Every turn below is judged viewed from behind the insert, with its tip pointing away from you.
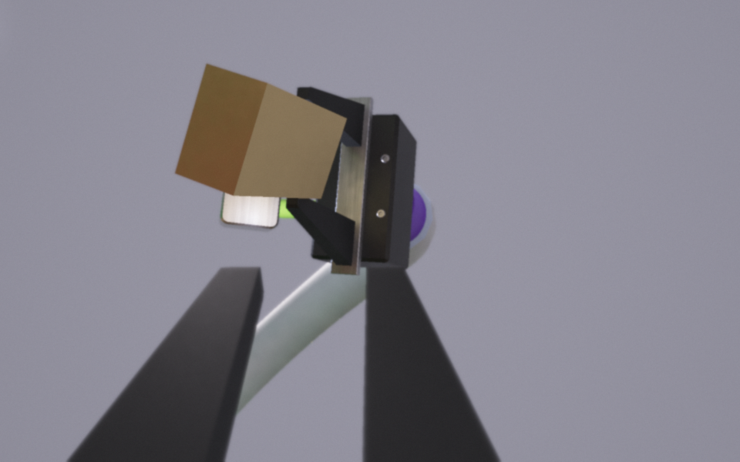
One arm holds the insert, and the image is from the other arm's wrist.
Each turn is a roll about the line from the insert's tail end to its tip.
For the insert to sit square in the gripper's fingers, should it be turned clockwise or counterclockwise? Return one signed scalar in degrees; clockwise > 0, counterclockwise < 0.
17.8
